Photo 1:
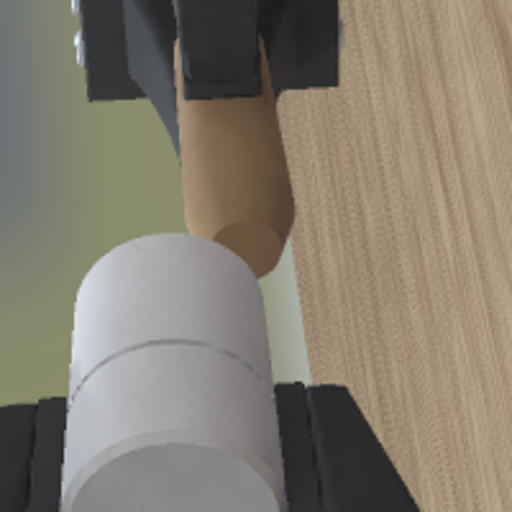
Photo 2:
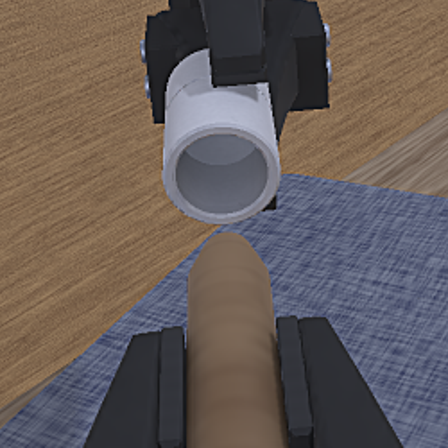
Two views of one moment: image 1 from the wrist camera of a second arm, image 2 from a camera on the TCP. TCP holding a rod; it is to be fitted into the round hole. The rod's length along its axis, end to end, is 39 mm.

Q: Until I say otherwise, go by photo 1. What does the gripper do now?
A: Move the rod 6.7 mm to the left. Then guide it straight in.

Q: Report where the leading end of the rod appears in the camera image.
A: (245, 251)

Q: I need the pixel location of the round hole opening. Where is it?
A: (170, 309)

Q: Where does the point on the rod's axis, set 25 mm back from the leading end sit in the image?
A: (226, 111)

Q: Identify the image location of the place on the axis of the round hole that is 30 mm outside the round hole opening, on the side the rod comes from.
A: (166, 128)

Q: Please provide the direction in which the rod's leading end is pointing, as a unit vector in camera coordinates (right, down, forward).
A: [0.06, 0.40, -0.91]

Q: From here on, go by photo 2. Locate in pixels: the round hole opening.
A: (221, 176)

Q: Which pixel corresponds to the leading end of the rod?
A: (227, 253)

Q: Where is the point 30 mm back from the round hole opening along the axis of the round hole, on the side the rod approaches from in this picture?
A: (229, 330)

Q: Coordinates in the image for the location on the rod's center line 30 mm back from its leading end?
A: (236, 430)

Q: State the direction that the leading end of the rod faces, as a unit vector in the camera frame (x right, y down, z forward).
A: [-0.04, -0.38, 0.93]

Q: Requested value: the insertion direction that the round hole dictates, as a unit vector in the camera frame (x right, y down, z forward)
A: [-0.04, -0.39, 0.92]

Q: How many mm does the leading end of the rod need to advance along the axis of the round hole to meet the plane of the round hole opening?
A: 7.5 mm

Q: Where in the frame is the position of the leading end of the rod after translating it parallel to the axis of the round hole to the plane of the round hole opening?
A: (225, 219)

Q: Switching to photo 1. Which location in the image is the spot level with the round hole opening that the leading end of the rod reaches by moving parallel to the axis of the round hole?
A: (250, 303)
